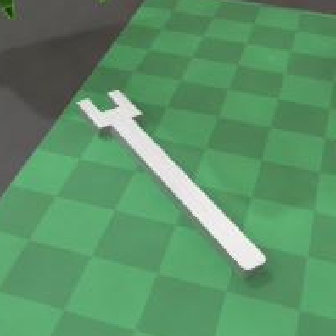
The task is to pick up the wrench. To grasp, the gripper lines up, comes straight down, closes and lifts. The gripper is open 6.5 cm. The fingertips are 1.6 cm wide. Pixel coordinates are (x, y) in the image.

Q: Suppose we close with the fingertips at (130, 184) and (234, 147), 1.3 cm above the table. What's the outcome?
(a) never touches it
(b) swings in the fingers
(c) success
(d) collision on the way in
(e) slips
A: a
